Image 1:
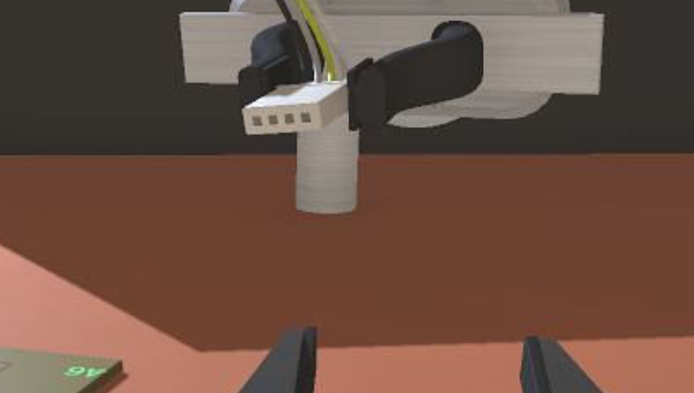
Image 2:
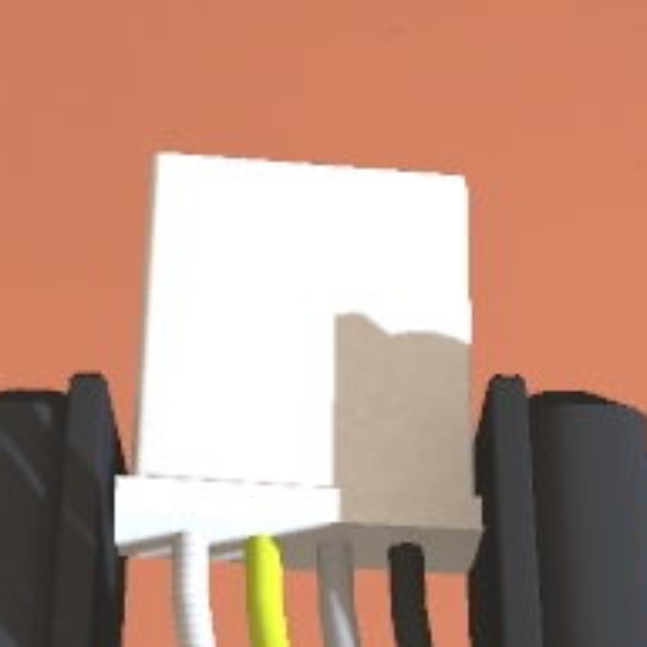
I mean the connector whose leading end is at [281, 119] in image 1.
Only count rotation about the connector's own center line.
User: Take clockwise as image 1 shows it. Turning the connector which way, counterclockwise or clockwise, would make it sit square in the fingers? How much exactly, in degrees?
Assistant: Clockwise, 6°
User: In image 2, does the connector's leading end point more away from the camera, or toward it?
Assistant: Away
